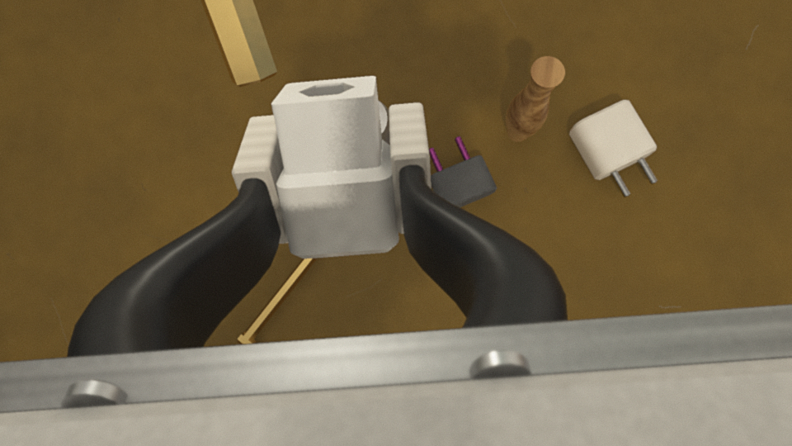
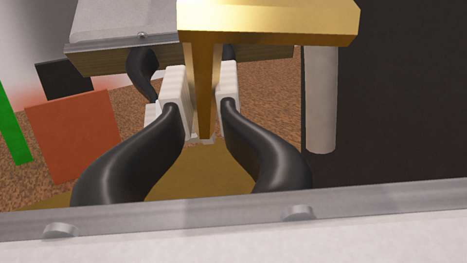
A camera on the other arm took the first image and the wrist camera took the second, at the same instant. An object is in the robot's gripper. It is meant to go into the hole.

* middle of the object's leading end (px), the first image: (255, 79)
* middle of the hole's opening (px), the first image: (326, 89)
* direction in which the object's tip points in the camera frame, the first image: [0.23, 0.85, 0.47]
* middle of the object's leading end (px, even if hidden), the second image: (204, 131)
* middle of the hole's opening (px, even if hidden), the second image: (173, 113)
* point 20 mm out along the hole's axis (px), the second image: (158, 96)
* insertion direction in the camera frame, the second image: [0.06, 0.22, 0.97]
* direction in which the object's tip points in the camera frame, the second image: [-0.08, 0.26, 0.96]
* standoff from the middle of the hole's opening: 0.6 mm
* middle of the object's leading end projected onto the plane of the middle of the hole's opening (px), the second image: (204, 131)
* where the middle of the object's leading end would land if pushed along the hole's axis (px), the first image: (256, 83)
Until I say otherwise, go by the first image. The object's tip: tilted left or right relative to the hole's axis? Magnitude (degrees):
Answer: 8.5° right
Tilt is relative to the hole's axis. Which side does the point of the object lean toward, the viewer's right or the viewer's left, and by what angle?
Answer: The viewer's right, 8.5°
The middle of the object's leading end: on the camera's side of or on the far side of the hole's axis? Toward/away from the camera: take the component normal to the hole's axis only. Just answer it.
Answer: far side
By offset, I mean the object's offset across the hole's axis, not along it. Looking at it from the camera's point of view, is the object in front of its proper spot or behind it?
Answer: behind
